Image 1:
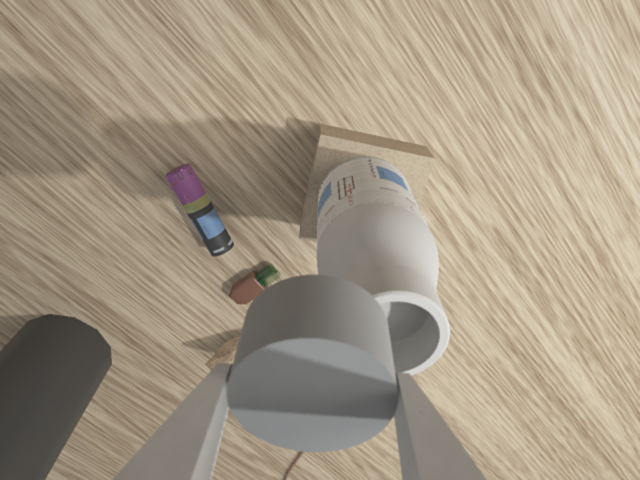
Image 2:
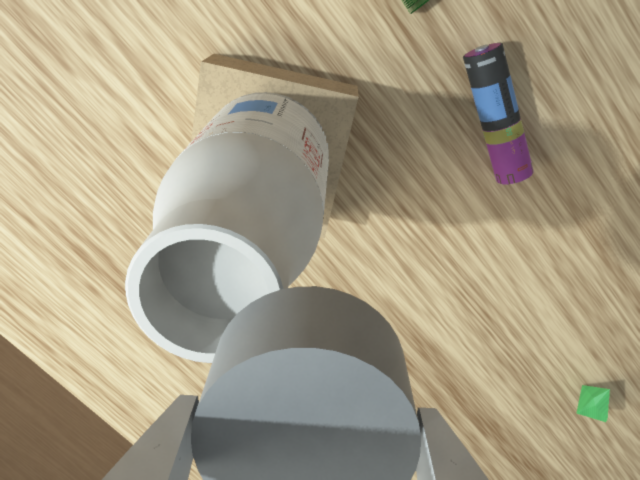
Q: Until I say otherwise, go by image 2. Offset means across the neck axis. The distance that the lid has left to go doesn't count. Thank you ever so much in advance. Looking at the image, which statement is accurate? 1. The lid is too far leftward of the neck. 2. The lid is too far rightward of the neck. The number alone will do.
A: 2
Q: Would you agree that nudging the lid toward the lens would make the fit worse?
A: No
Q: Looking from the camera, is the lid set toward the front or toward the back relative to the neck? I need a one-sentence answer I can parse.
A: It is set toward the back.
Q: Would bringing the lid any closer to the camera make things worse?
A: No
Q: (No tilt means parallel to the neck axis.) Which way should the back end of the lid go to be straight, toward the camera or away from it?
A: Away from the camera, by 4°.
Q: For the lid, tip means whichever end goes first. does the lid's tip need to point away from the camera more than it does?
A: no
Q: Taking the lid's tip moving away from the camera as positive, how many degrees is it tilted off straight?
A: 4°
